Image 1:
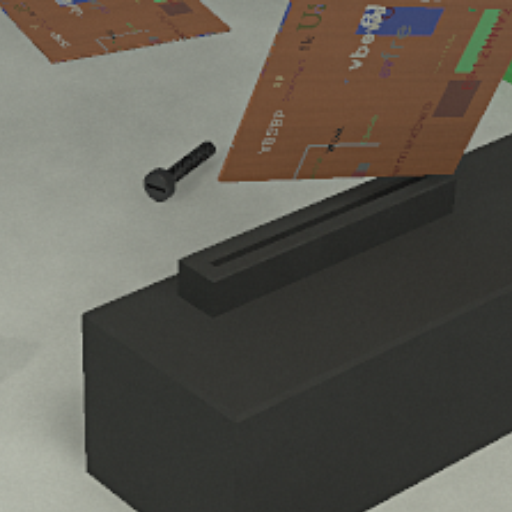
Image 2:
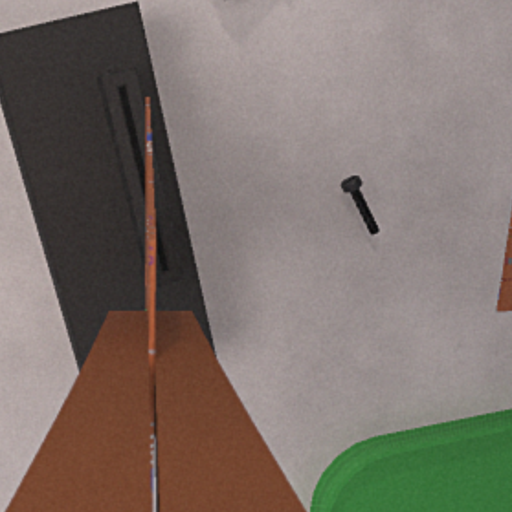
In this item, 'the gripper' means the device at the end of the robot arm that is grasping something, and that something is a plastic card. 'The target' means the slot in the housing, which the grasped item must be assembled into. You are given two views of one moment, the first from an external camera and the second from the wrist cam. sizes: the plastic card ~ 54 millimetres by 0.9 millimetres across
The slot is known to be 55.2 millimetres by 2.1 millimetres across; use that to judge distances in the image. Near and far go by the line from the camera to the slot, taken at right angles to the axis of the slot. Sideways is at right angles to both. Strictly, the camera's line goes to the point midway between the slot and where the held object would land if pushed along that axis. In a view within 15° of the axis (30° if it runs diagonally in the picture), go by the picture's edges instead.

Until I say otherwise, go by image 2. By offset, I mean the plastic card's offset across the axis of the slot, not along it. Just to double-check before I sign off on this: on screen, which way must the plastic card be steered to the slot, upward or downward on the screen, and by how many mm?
Upward, 2.6 mm
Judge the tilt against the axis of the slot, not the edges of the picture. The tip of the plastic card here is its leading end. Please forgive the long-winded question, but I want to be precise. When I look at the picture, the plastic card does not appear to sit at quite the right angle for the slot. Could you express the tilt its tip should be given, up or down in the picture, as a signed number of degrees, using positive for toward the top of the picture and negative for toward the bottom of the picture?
-18°
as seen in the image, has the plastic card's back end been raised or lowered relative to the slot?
it's been lowered.
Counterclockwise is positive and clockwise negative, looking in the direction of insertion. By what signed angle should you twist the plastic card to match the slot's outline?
+12°
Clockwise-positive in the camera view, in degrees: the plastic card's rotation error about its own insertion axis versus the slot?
12°
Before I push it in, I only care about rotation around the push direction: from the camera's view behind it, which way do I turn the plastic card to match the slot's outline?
Counterclockwise
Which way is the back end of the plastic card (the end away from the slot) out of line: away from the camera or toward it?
Toward it
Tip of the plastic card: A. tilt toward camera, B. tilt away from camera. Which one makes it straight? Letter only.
A
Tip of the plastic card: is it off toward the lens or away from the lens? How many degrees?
Away from the lens, 5°
